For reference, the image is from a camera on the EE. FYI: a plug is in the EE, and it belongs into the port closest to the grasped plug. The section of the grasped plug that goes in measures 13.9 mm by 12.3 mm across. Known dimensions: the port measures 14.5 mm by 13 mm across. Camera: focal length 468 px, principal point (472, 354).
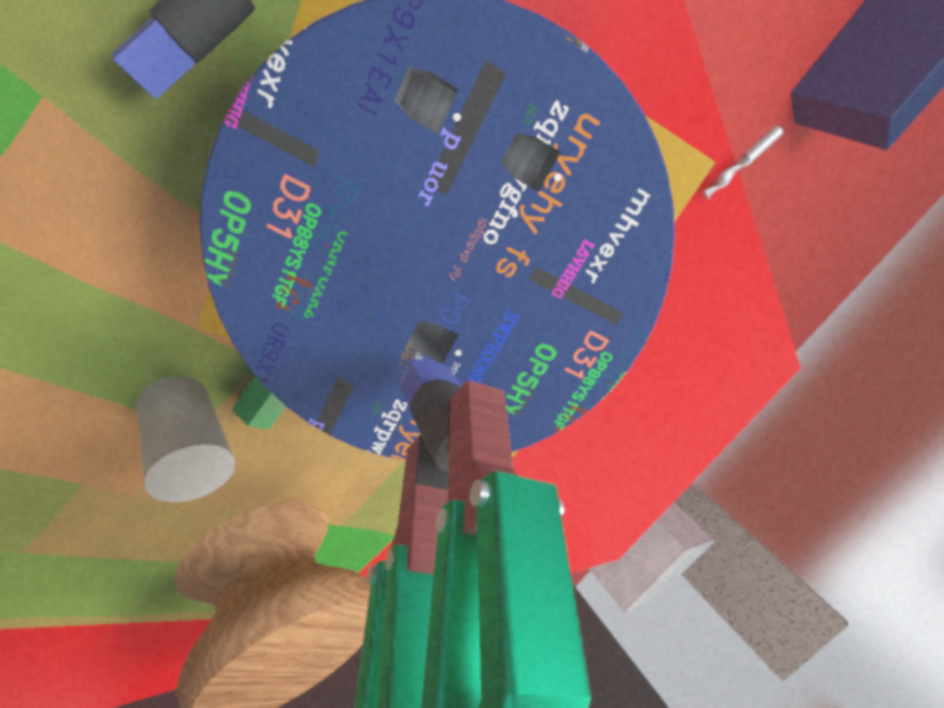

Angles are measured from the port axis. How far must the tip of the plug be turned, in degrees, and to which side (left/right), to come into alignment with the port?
18.9 degrees, right
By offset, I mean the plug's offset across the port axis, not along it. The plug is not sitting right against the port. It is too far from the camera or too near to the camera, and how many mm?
Too far from the camera, by 7.3 mm.
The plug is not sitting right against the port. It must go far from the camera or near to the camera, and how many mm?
Near to the camera, by 7.3 mm.
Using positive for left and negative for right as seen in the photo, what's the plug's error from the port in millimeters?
+2.6 mm
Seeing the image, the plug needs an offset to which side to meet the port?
The right
